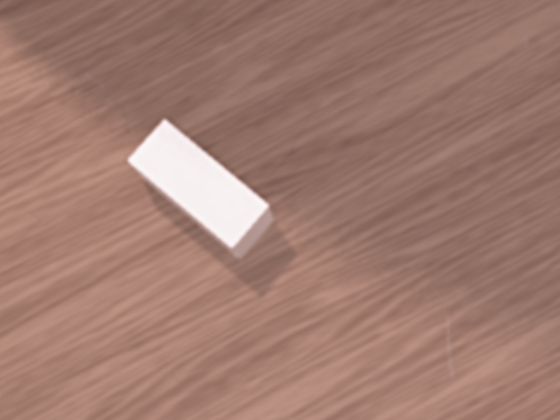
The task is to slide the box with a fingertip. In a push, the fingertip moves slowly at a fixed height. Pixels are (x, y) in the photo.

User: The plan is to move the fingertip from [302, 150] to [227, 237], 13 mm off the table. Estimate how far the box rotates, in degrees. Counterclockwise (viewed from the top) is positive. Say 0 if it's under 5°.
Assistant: -45
